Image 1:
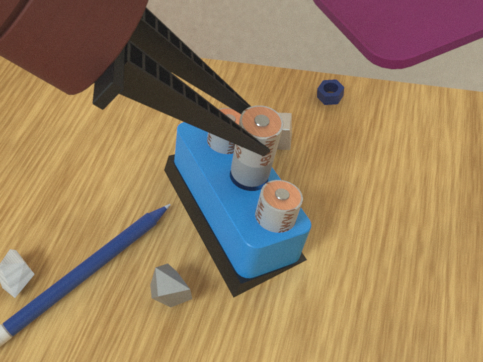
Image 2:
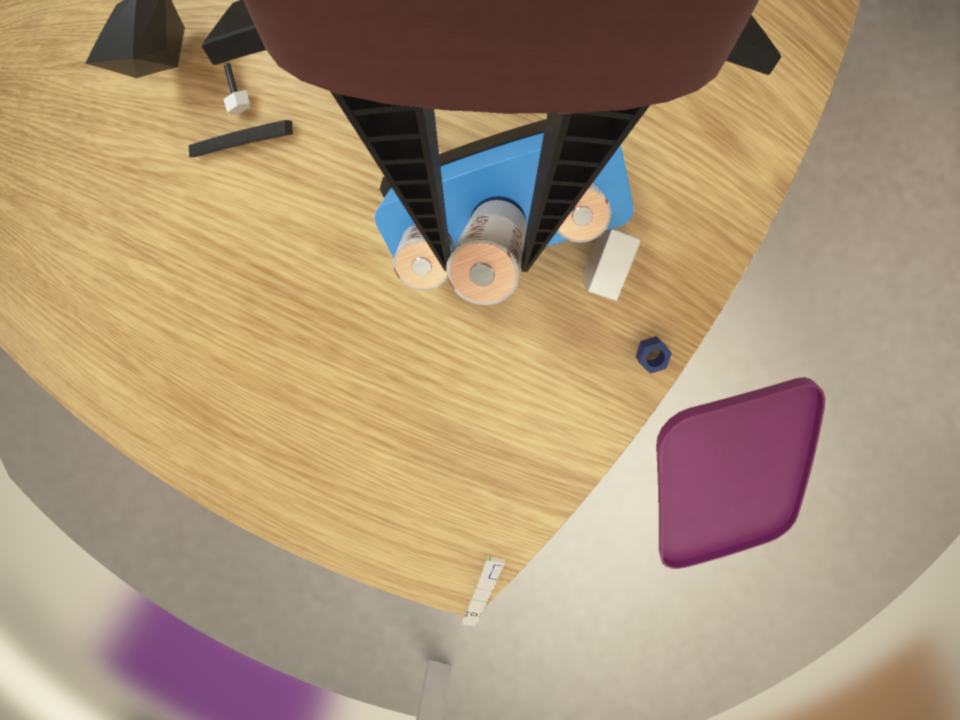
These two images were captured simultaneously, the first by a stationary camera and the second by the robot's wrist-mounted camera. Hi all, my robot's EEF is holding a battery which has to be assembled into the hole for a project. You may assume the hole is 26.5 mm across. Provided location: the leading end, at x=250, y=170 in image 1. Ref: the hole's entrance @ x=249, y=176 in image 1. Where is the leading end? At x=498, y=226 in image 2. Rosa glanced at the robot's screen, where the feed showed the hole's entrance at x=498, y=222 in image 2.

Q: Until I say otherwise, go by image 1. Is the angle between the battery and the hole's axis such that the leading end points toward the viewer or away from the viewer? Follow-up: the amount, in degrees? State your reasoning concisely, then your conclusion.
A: If it were straight, the battery would be seen about 46° from end-on
It's seen about 36° from end-on
Its rear end leans 46 - 36 = 10° toward the viewer, so its leading end points away from the viewer
So: 10° away
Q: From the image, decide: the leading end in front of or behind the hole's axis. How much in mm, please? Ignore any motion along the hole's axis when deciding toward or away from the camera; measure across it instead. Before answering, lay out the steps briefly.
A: Image 1: leading end at x=250, y=170, hole at x=249, y=176
Image 2: leading end at x=498, y=226, hole at x=498, y=222
Let g be the gap along the axis, d the offset away from image 1's camera, and s the offset to the right in image 1
s ≈ 0.0 mm
In image 1 it looks 3.9 mm out along the axis: 0.71 g + 0.71 d = 3.9
In image 2 it looks -0.2 mm across the axis (right is positive): 0.91 d - 0.4 s = -0.2
Solving: g = 5.7 mm, d = -0.2 mm
So: 0.2 mm in front
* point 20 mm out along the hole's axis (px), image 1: x=254, y=155
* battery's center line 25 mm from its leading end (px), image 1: x=255, y=147
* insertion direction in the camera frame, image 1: [-0.15, 0.68, 0.72]
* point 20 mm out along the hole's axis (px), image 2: x=499, y=239
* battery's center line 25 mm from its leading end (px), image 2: x=491, y=247
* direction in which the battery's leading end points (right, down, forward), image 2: [0.15, -0.62, 0.77]
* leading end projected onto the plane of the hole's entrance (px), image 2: x=497, y=222
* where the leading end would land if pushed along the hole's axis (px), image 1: x=249, y=176
